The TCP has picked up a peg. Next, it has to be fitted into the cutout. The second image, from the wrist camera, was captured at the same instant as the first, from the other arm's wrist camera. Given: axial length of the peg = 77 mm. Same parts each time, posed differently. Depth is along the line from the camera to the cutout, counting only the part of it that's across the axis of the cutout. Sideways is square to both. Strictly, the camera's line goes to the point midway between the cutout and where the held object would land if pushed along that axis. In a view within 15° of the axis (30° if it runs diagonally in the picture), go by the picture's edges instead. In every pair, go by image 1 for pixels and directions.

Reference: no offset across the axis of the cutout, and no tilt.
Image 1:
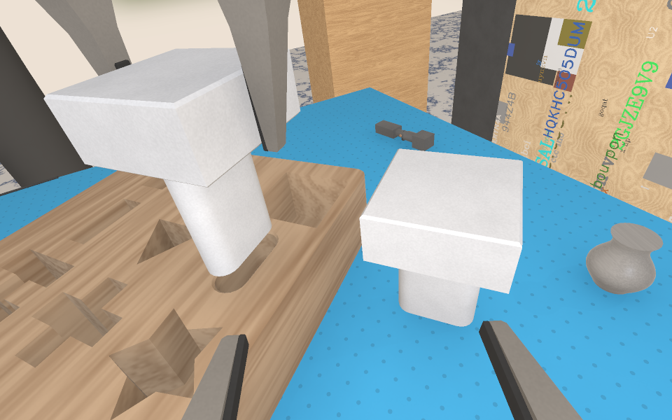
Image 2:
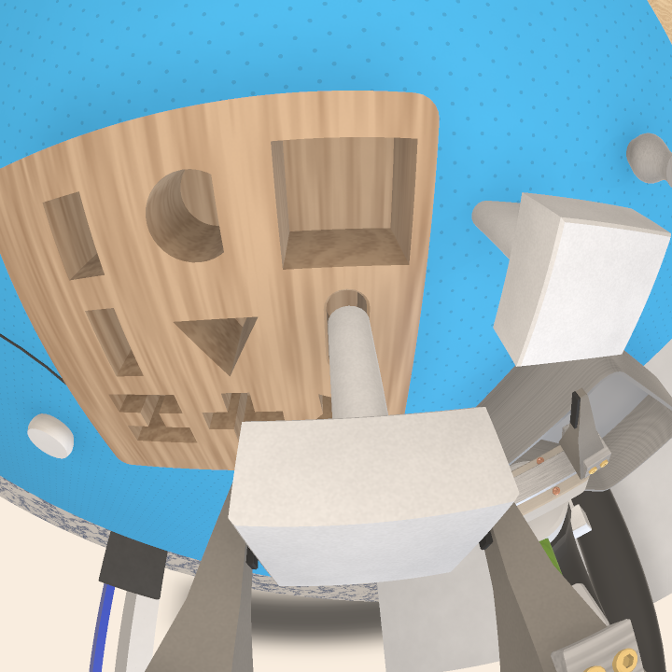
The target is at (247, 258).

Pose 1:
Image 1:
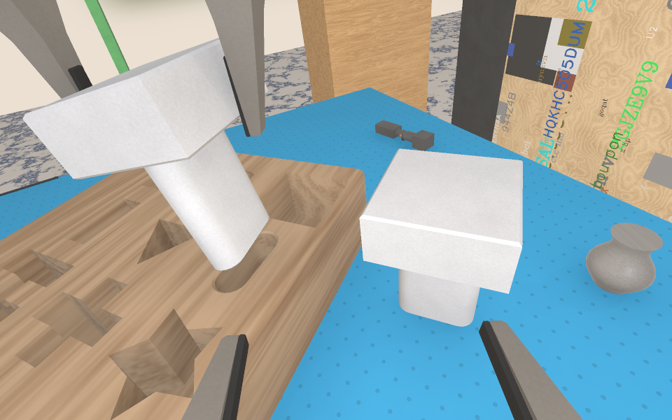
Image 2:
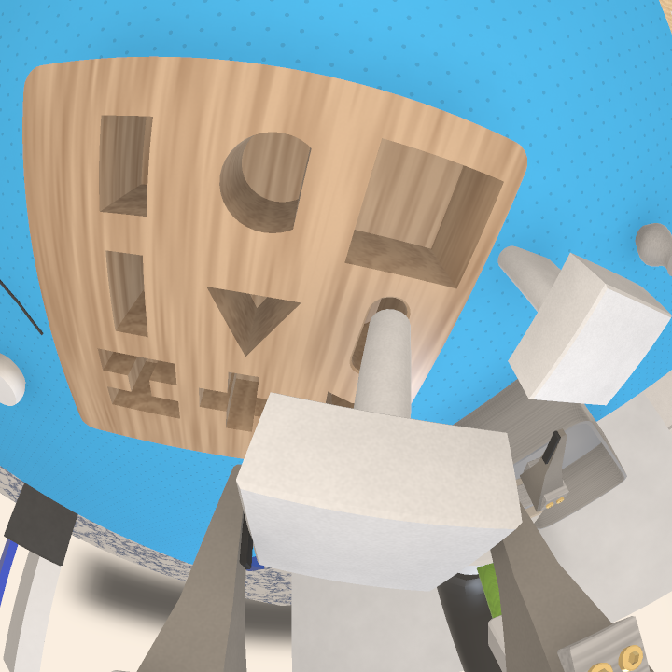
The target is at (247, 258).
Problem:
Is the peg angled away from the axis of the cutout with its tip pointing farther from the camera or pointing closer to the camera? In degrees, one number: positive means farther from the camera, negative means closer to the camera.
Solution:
-8
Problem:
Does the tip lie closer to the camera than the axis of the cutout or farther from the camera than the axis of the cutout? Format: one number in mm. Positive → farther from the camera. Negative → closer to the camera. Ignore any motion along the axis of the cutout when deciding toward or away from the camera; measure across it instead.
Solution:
1.5
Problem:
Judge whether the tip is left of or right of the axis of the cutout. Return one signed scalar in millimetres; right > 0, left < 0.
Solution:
1.6
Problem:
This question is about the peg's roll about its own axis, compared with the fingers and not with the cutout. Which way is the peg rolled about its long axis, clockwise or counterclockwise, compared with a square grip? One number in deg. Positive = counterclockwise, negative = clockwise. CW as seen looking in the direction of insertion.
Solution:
-8
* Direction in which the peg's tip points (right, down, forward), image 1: [0.30, 0.80, 0.52]

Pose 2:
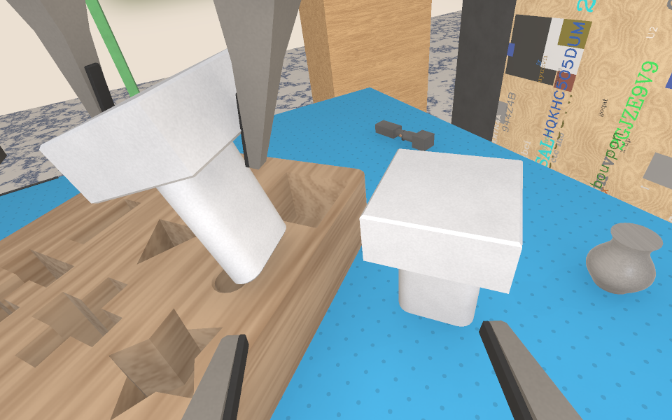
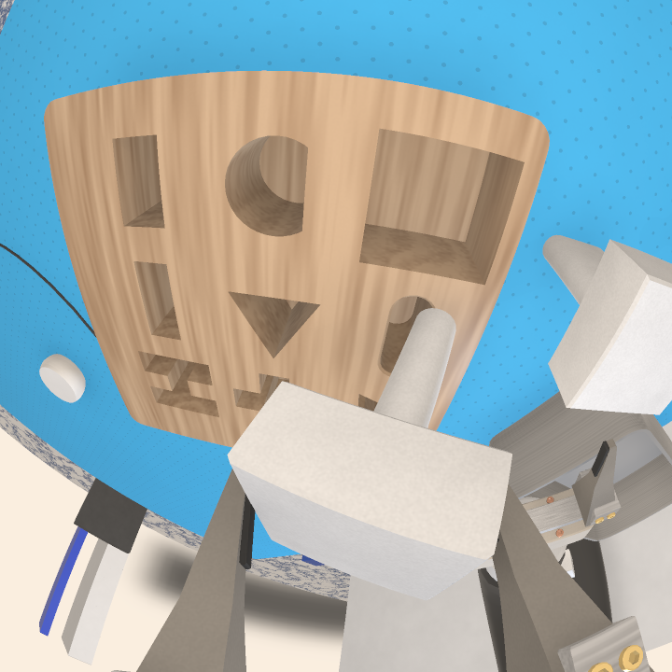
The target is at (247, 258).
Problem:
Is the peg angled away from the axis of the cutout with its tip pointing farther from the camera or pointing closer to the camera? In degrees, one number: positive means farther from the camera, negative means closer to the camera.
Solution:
-11
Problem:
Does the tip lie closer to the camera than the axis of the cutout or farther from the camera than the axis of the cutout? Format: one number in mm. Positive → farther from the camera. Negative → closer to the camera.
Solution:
-5.5
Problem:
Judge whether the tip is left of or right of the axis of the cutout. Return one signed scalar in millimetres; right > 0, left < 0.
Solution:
7.4
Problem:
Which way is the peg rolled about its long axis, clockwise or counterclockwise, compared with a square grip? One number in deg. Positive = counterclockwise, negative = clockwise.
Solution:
0
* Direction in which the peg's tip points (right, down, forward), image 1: [0.40, 0.77, 0.49]

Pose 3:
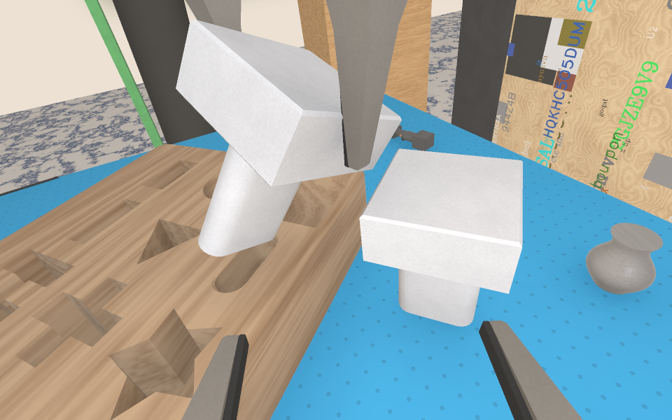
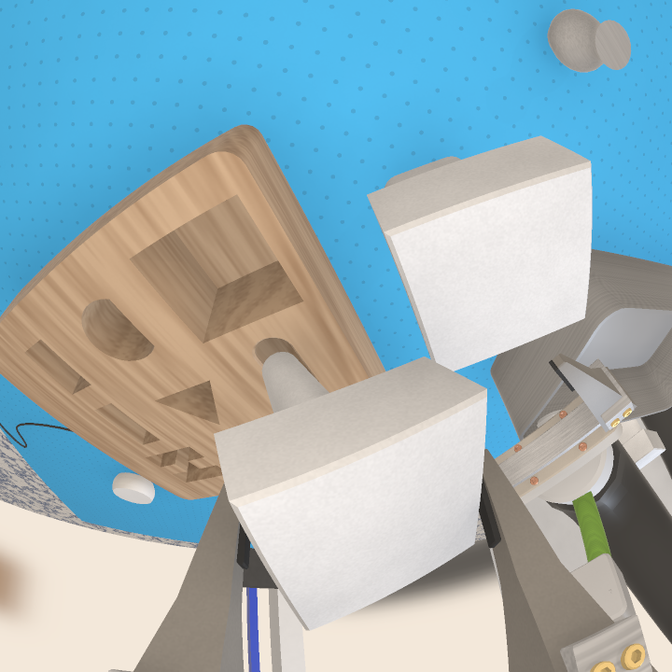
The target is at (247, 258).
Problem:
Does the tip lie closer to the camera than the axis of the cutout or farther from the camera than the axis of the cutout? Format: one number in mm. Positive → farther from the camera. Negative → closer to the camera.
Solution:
0.1
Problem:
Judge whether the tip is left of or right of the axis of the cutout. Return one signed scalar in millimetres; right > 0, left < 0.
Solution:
-0.1
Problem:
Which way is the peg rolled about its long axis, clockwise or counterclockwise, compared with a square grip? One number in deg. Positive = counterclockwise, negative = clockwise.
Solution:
9
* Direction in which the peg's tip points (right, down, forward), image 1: [-0.43, 0.75, 0.49]

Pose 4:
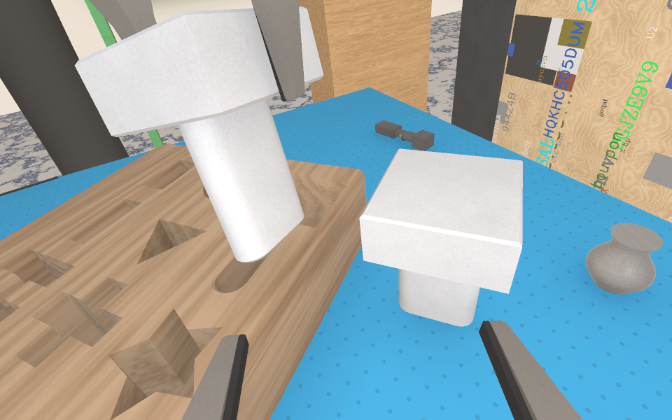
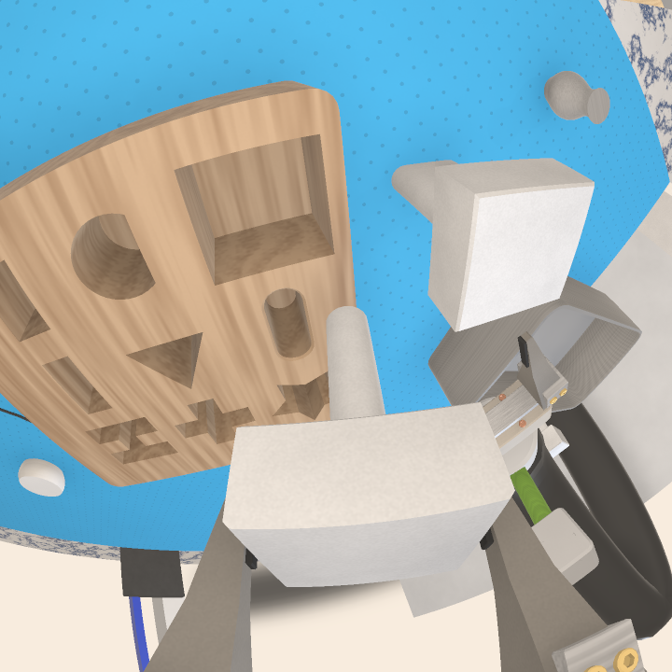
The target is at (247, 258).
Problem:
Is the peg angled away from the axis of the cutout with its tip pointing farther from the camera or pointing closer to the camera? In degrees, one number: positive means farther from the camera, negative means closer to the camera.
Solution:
-15
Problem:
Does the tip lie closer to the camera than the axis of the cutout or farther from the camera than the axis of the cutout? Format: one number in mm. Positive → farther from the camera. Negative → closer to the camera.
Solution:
-13.6
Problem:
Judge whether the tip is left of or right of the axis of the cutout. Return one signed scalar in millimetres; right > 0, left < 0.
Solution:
13.4
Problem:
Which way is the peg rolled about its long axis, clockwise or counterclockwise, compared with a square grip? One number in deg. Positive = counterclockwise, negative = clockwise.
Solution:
4
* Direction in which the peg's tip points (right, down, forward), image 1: [0.24, 0.89, 0.39]

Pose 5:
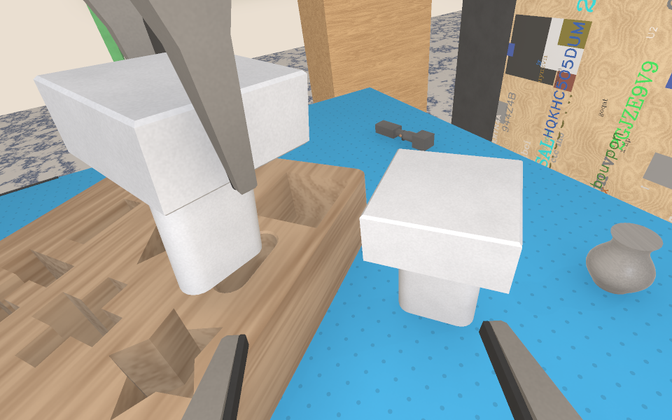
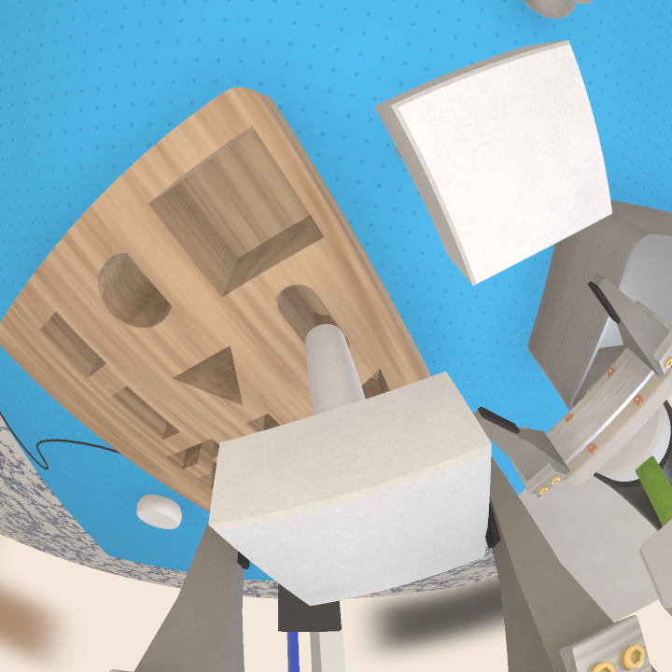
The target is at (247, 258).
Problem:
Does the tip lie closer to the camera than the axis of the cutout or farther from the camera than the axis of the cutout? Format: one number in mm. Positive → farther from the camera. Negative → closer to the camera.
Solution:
-9.0
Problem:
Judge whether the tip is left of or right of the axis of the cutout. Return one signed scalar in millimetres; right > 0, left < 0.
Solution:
-9.9
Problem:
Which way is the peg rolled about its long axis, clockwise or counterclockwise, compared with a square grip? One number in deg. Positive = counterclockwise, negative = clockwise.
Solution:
16
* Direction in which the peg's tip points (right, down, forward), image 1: [-0.02, 0.81, 0.58]
